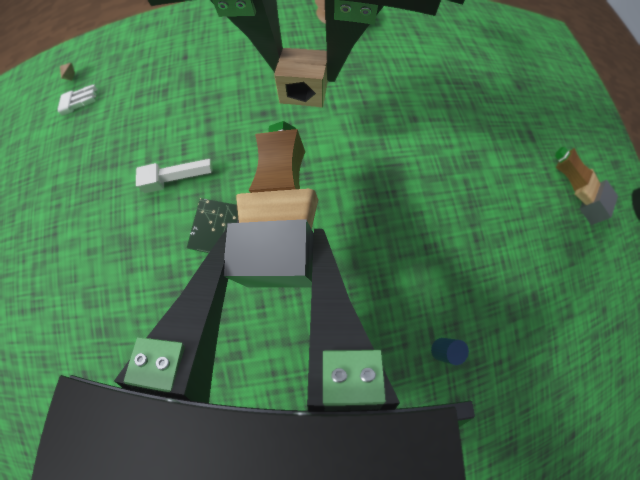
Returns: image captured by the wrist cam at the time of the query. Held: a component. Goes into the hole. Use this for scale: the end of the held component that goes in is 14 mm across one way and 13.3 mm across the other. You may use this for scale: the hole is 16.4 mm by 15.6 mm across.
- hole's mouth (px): [299, 91]
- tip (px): [282, 128]
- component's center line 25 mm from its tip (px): [279, 170]
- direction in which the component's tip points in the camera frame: [0.01, -0.95, 0.30]
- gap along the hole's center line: 25.2 mm
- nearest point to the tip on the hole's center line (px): [290, 128]
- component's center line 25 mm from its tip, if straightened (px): [272, 171]
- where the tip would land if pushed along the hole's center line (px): [291, 92]
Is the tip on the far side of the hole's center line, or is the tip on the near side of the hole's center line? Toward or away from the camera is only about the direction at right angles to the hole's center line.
far side
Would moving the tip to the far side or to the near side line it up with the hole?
near side
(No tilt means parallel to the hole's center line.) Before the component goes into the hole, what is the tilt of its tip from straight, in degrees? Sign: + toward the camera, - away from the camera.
-4°
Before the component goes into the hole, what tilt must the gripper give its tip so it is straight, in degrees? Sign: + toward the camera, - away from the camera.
+4°
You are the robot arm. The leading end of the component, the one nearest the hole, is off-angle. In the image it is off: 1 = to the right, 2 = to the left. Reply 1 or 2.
2
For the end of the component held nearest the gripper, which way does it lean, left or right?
right
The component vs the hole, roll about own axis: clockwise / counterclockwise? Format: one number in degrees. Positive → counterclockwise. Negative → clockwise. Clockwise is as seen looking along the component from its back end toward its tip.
8
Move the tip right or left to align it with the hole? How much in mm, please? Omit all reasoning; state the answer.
4.0 mm right
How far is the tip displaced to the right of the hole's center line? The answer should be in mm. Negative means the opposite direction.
-4.0
